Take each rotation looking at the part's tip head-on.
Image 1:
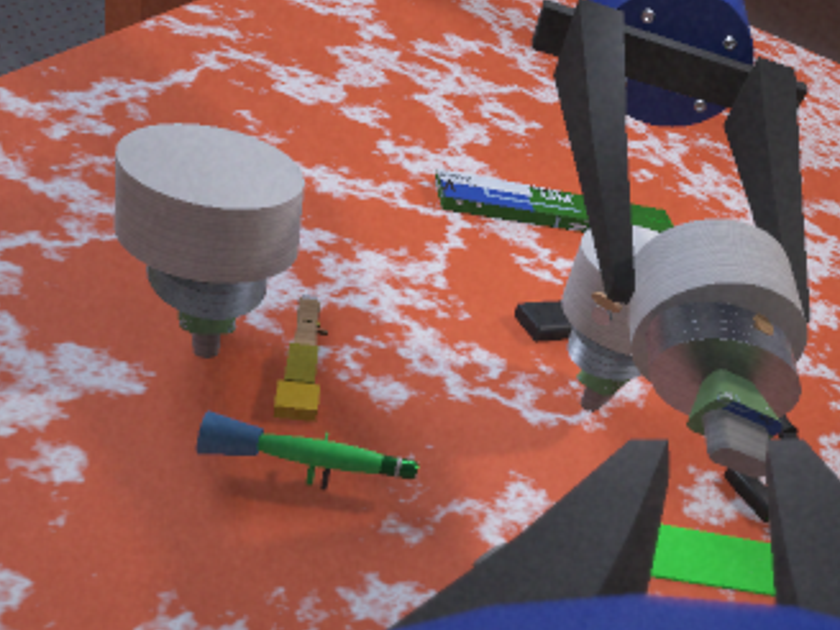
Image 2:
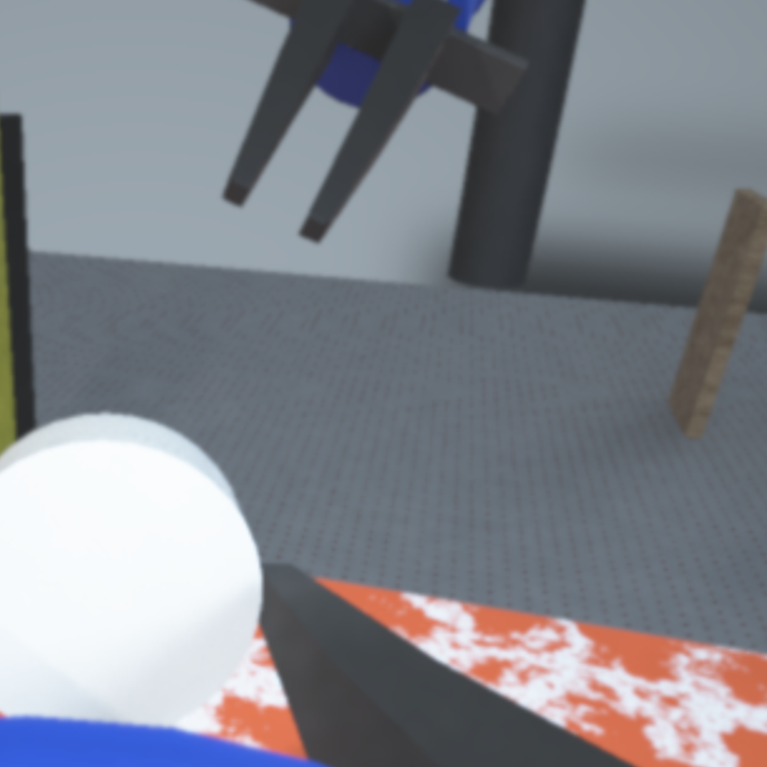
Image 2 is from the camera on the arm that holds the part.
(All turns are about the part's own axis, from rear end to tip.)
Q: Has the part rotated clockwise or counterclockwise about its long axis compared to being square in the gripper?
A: Clockwise
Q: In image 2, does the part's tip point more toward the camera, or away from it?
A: Away
